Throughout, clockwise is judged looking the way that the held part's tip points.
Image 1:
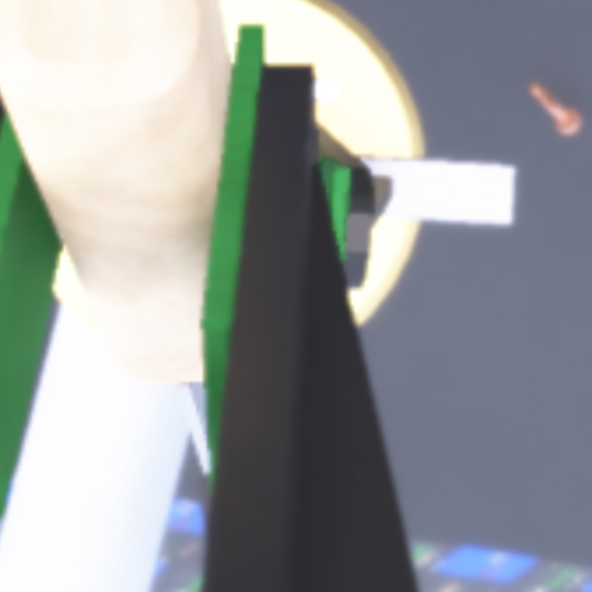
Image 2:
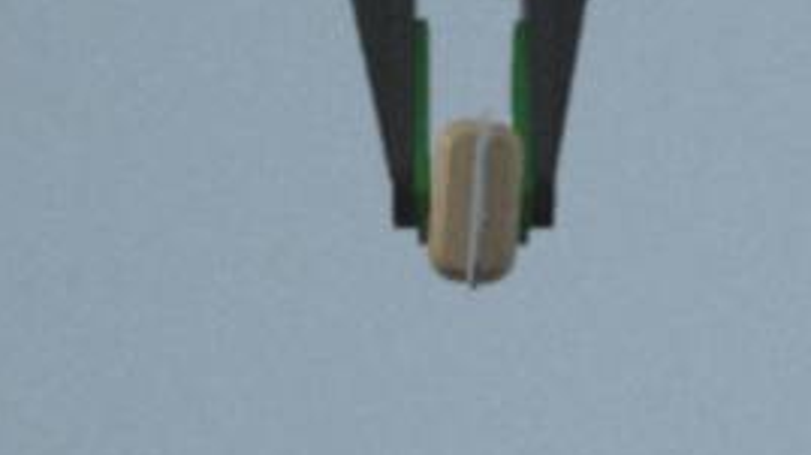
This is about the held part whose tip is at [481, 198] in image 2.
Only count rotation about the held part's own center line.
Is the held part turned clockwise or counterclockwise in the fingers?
Counterclockwise
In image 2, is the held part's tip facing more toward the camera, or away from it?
Toward
